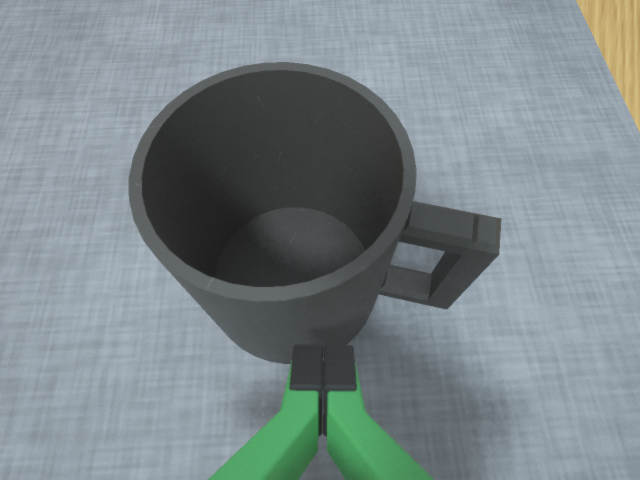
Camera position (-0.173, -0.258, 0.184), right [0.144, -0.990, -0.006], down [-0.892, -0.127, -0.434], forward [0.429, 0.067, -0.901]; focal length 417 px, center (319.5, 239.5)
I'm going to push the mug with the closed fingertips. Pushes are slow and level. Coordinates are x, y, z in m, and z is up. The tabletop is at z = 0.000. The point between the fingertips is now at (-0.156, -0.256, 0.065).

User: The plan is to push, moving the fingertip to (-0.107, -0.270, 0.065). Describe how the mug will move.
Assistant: It slides, and turns counterclockwise by about 35° (seen from above).

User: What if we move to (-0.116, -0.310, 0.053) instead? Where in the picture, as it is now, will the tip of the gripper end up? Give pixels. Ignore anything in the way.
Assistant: (502, 277)

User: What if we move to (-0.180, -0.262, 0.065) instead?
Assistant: (335, 471)
